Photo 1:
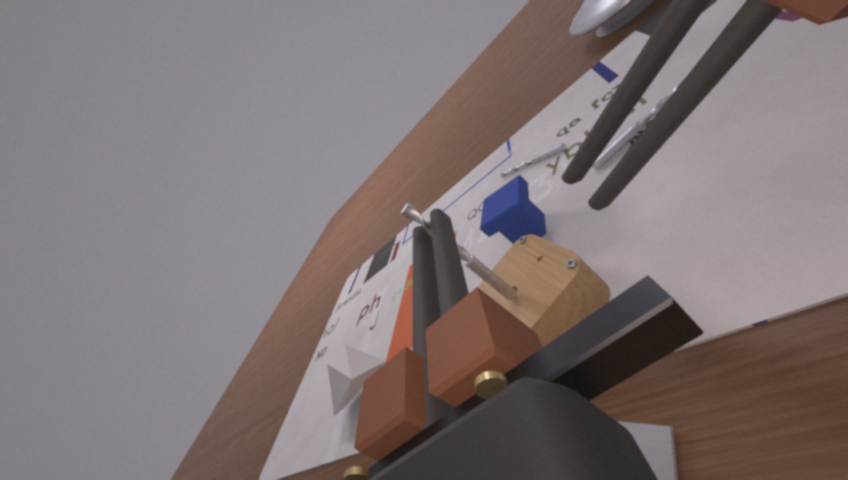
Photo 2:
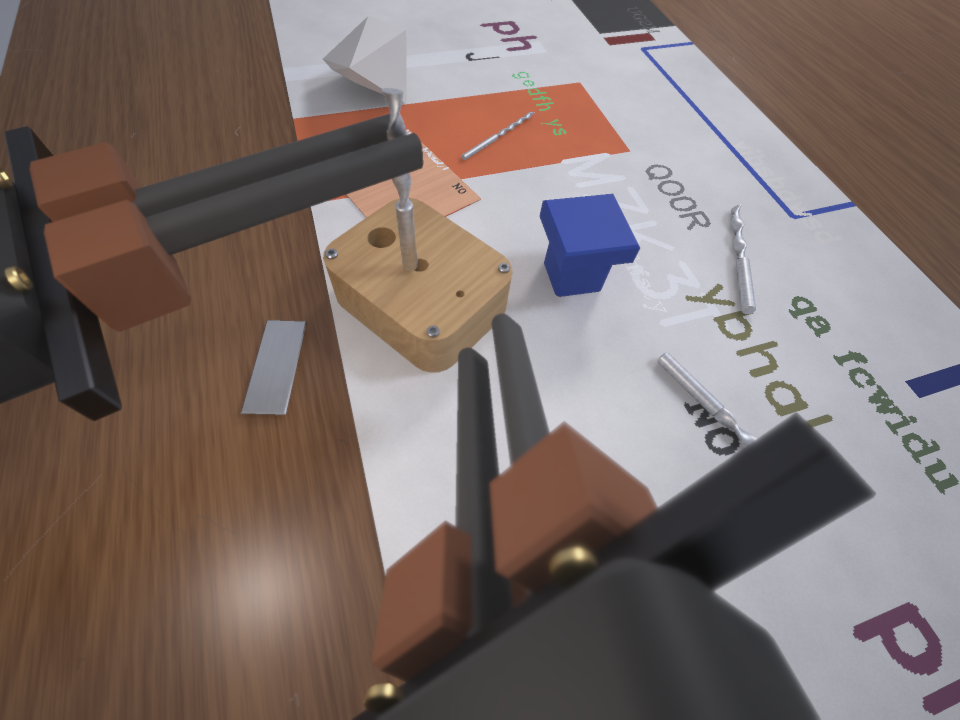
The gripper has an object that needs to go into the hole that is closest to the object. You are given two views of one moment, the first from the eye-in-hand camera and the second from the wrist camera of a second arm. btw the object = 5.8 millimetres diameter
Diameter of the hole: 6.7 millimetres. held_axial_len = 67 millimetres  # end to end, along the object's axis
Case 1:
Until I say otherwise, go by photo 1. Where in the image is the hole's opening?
[511, 292]
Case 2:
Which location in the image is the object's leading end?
[512, 295]
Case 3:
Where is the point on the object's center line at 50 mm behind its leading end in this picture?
[435, 233]
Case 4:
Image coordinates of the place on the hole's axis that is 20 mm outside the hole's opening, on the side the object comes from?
[483, 269]
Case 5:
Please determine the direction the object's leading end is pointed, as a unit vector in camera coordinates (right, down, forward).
[0.74, 0.59, 0.34]
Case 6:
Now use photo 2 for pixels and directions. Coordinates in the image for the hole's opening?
[419, 264]
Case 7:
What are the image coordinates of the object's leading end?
[410, 266]
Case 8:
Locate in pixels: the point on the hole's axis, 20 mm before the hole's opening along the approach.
[416, 226]
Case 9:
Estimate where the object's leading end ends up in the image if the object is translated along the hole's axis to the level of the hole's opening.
[410, 268]
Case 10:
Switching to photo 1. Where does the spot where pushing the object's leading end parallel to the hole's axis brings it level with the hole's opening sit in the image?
[514, 297]
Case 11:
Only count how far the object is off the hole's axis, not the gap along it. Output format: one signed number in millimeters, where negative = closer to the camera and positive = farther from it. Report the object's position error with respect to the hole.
-3.9
